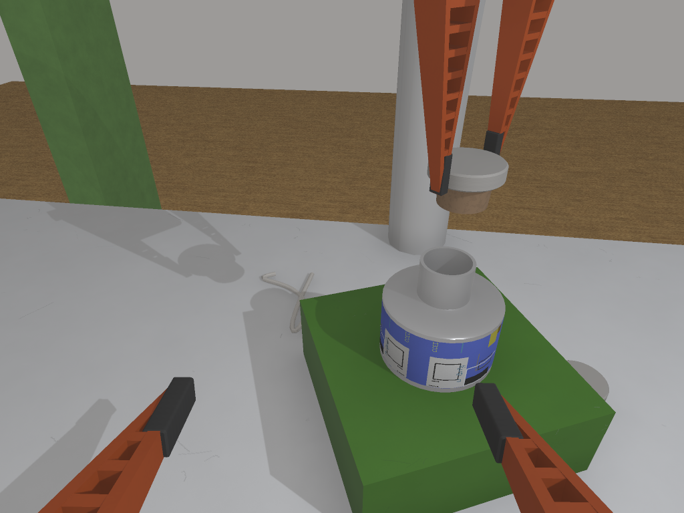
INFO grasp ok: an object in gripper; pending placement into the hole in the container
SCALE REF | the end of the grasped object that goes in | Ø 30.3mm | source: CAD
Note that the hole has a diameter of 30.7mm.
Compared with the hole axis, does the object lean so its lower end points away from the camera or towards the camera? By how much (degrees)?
0°
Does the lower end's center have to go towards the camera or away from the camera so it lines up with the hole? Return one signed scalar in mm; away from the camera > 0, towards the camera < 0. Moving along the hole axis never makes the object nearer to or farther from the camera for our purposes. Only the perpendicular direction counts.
3
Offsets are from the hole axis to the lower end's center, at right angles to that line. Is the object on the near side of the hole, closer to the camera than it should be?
Yes
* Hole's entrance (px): (448, 261)
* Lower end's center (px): (461, 202)
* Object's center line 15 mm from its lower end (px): (465, 178)
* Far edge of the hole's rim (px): (450, 248)
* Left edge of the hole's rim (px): (423, 257)
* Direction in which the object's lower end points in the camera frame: [0.01, 0.83, 0.55]
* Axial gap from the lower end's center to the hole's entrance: 43 mm
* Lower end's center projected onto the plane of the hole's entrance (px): (452, 264)
